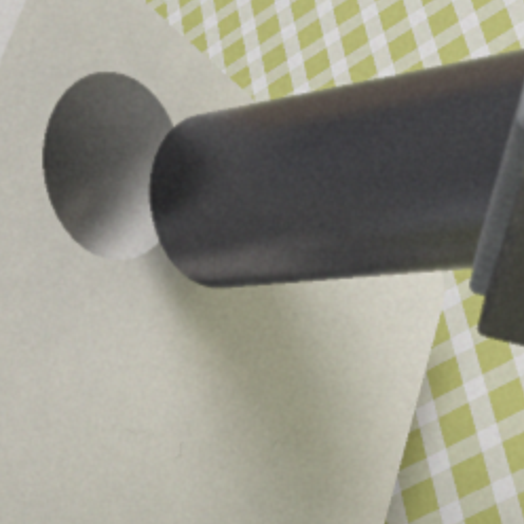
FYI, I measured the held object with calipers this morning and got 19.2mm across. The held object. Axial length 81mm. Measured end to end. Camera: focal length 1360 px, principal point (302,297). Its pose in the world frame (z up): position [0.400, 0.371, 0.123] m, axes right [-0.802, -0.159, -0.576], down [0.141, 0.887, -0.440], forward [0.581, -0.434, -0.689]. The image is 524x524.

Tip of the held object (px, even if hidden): (202,203)
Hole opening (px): (116,166)
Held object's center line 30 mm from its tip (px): (419,172)
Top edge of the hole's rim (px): (107,71)
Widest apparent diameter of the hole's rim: 189 px
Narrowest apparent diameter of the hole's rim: 139 px
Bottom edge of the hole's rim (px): (125,259)
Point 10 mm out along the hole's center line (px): (184,159)
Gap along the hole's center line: 2 mm
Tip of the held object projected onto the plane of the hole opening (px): (188,204)

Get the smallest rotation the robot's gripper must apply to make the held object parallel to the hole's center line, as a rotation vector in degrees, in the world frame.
[0, -3, -1]

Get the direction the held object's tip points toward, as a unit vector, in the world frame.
[0.99, -0.13, -0.05]

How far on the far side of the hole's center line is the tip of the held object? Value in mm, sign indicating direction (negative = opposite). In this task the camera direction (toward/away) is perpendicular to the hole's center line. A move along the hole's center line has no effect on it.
10

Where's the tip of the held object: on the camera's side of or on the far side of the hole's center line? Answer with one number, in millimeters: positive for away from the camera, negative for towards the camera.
10

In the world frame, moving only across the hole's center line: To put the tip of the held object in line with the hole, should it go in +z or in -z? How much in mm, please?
+z, 11 mm

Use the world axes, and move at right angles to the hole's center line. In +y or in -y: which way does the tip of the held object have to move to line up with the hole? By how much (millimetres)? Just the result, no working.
+y, 2 mm

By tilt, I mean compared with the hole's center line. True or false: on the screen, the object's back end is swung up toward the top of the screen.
True

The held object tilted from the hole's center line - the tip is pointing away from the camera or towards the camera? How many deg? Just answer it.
Away, 2°

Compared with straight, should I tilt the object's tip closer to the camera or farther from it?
Closer to the camera.
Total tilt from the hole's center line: 3°
